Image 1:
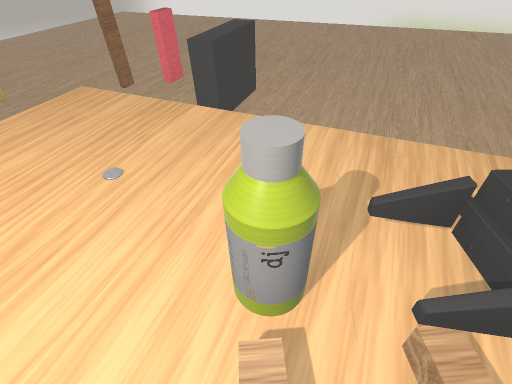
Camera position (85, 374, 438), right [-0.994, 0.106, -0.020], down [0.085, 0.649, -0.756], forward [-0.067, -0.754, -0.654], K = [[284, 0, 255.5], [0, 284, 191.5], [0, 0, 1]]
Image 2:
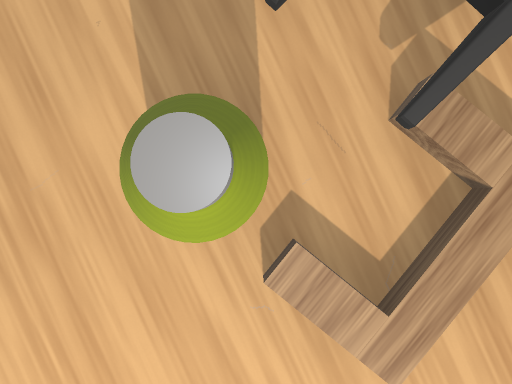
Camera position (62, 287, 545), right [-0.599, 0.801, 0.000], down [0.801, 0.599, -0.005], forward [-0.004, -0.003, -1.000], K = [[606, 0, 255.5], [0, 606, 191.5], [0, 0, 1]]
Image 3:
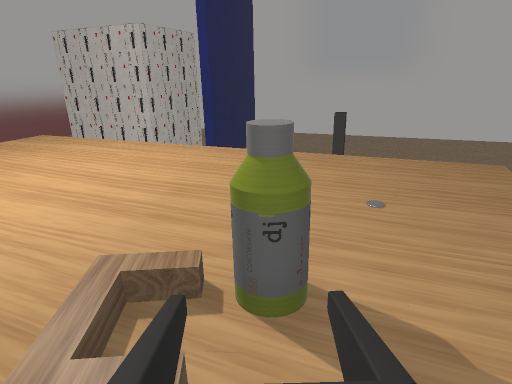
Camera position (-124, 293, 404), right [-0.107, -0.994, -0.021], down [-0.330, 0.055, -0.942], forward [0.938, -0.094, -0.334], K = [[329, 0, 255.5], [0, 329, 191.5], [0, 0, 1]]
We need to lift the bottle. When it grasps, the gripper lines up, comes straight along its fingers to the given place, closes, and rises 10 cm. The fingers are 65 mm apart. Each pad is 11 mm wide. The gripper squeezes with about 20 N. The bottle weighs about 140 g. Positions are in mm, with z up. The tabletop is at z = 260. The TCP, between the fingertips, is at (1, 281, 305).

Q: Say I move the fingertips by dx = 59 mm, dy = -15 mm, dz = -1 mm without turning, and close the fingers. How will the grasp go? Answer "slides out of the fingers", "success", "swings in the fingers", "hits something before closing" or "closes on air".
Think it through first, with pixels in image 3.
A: Open fingertips: (219, 242) and (322, 239)
Their height above the table: 45 mm
Way in: clear.
The fingers overlap it by 18 mm from their tips.
Width at the pads: 47 mm
Once gripped, the pads press on it about 20° from head-on.
Weight: about 140 g
Center of mass: (270, 227)
The pads can hold that.
Answer: success
